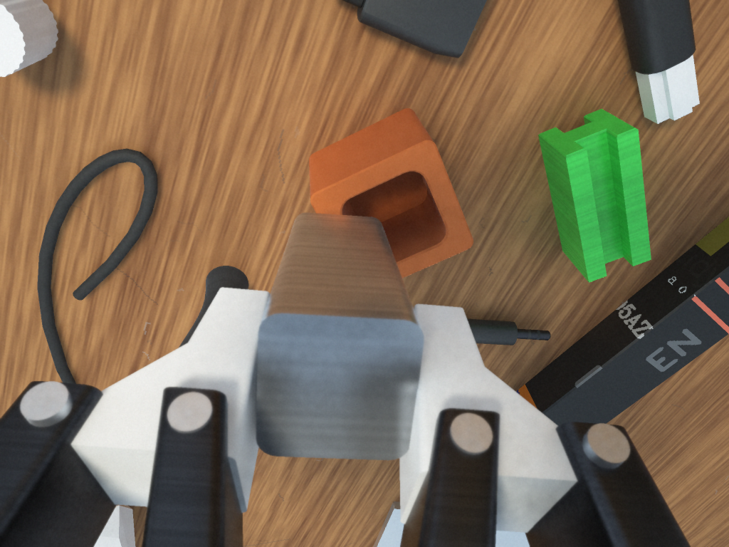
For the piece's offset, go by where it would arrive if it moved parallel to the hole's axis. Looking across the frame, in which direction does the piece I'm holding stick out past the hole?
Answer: To the left.

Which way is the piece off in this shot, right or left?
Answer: It's off to the left.

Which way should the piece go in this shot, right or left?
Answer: It should go right.

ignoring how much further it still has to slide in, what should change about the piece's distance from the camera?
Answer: make it farther

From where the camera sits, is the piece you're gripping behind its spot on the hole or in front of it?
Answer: In front

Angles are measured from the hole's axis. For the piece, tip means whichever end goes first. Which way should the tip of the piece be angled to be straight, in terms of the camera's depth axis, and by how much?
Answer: Toward the camera, 14.4°

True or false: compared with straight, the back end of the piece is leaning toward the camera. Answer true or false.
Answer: true

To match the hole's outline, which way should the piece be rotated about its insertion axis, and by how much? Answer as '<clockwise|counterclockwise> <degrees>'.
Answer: counterclockwise 30.4

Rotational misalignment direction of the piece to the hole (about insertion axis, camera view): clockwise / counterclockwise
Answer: clockwise
